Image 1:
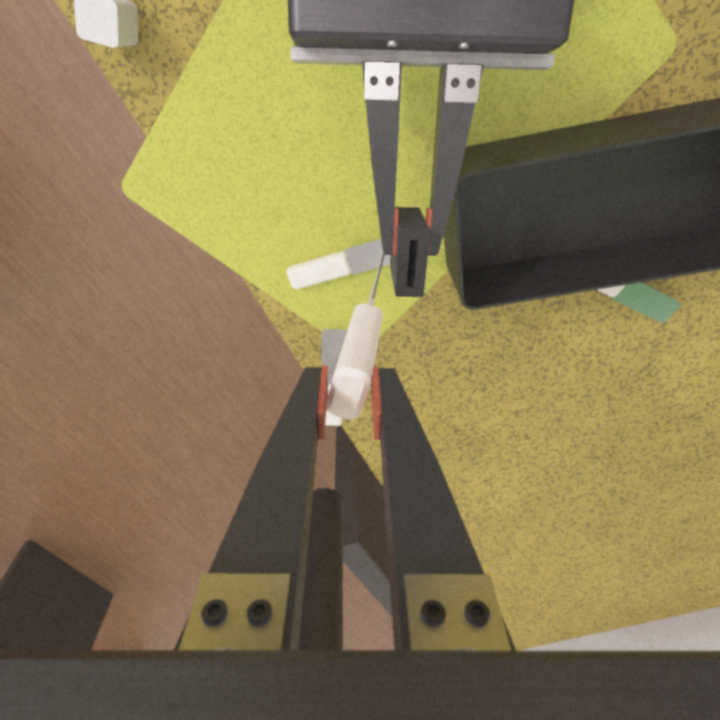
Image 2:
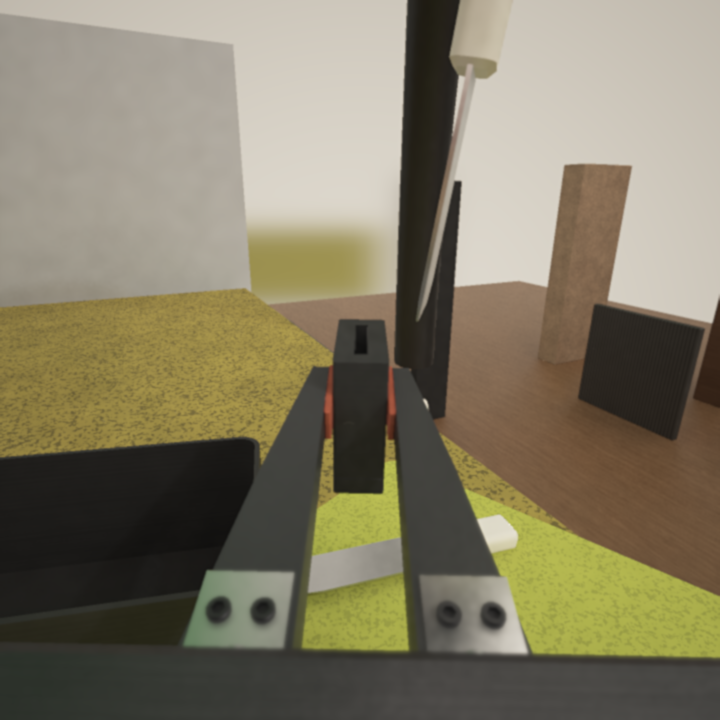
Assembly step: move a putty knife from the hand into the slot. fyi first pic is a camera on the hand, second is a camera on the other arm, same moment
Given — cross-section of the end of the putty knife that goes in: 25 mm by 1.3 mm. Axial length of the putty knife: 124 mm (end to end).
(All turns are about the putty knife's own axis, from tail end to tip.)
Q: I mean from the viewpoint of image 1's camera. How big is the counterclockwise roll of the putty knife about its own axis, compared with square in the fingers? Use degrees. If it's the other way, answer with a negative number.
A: -14.0

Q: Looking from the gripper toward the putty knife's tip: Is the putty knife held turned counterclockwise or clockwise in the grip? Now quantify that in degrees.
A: clockwise, 14.0 deg
